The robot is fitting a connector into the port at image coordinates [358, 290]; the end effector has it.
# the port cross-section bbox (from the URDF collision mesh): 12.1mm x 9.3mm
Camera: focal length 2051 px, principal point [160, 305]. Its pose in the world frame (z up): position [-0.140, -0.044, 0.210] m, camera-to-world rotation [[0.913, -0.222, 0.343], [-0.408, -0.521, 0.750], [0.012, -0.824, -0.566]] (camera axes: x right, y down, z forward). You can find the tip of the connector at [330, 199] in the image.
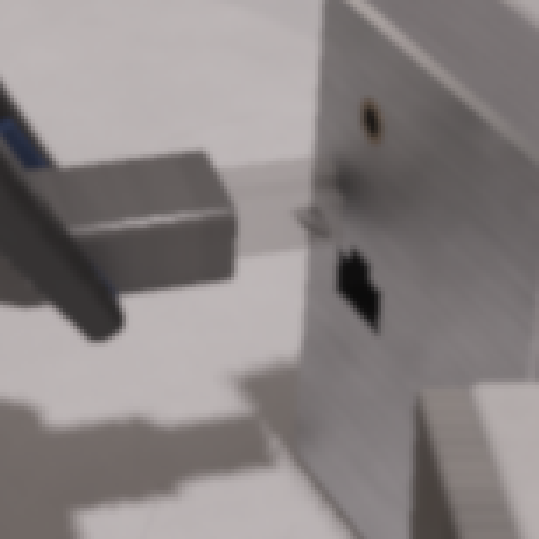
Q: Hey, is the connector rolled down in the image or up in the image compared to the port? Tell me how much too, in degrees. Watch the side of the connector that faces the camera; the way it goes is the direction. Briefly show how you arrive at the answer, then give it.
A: Across its tip, its midline runs from [329, 227] to [332, 170]
Matched to the port, that would run from [329, 227] to [332, 170]
So it's rolled about 0°
Final answer: 0 deg
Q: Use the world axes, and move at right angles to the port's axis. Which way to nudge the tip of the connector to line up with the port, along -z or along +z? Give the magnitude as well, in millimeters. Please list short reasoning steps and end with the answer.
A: Move down in the image ≈ 12.5 mm, along [0.00, -0.60, -0.80]
Move farther from the camera ≈ 0.9 mm, along [0.00, 0.80, -0.60]
z: 12.5 × -0.8 + 0.9 × -0.6 = -10.5 mm
Final answer: -z, 10.5 mm
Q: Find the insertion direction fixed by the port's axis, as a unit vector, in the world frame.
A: [1.00, 0.00, 0.00]
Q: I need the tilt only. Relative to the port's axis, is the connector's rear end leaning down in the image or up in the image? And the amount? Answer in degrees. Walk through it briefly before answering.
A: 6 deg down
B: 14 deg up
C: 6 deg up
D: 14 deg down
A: Tip at [330, 199]
30 mm back along its center line: [107, 228]
If it were straight, that would be at [121, 248]
The difference has a component of 23.1 px up in the image
At about 7.84 px/mm, that's 23.1 / 7.84 = 2.9 mm
Its rear end leans asin(2.9 / 30) = 6° that way, so its tip points down in the image
Final answer: C
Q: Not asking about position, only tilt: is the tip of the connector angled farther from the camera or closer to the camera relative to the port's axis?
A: closer
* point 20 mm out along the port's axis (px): [221, 324]
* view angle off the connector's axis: 74 deg
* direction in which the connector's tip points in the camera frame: [0.97, -0.13, 0.19]
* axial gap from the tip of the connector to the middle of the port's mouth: 1.2 mm
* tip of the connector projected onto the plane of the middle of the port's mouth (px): [339, 197]
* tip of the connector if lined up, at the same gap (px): [350, 292]
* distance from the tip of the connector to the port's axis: 12.6 mm
